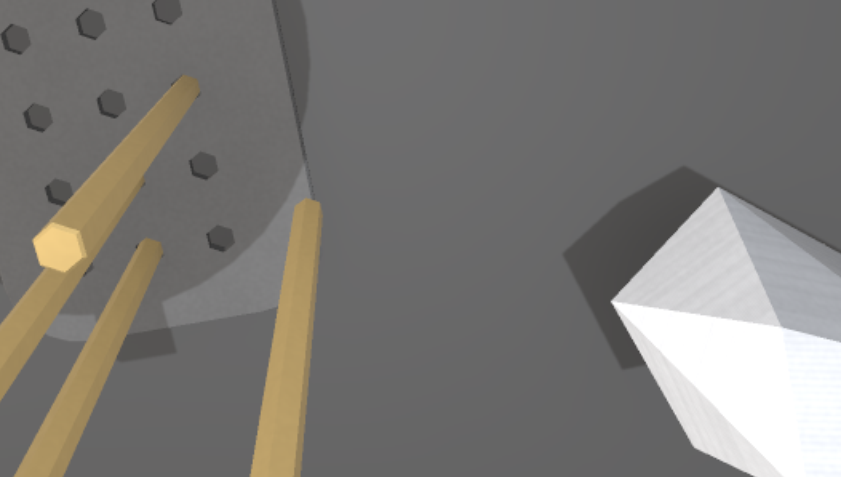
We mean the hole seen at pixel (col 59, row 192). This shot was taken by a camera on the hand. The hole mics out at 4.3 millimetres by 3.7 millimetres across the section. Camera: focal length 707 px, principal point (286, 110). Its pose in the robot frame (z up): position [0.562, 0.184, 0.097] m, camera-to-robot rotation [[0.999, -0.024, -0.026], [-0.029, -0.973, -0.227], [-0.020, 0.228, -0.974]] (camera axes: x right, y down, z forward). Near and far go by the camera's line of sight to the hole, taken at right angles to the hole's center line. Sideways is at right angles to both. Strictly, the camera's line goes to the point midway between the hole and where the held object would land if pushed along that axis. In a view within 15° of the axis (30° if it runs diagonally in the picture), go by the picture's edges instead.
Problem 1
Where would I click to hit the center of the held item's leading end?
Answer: (308, 210)

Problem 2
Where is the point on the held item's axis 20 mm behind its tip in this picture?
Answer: (296, 309)

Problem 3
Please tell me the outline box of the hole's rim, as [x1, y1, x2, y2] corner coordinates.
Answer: [45, 178, 73, 206]

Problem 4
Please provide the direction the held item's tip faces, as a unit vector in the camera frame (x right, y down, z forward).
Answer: [0.09, -0.35, 0.93]

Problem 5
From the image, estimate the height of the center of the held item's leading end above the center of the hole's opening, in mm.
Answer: 10.9

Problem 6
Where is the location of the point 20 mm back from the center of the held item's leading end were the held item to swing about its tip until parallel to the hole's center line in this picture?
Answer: (311, 286)

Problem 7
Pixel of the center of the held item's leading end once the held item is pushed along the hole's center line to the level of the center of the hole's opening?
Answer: (307, 181)

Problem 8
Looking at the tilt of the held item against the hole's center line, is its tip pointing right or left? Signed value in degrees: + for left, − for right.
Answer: 0

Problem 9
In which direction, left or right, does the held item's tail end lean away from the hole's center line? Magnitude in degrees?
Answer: 0°

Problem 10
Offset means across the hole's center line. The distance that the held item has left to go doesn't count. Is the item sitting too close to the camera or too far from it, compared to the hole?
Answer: Too close

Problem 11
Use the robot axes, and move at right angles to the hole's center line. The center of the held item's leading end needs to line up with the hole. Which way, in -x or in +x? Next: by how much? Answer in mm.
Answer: 34.7 mm -x

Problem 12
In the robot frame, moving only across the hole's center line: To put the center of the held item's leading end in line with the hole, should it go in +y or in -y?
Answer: -y

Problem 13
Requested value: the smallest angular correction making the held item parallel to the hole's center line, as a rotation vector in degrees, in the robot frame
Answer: [-7, 4, 0]

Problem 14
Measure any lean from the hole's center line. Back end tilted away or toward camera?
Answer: away
